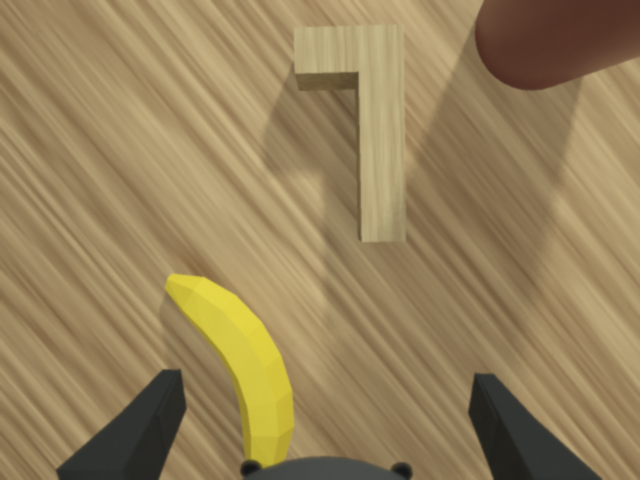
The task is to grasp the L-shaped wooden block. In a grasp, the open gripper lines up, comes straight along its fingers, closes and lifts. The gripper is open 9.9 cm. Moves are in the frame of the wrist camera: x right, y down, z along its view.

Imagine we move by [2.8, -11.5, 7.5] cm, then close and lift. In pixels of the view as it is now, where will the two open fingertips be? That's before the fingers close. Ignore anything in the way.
[282, 117] and [474, 117]

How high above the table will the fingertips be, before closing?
0.9 cm

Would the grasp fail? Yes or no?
No

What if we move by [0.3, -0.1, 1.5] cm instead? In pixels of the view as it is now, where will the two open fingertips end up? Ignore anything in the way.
[205, 373] and [465, 376]

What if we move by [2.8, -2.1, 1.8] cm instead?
[271, 318] and [528, 321]
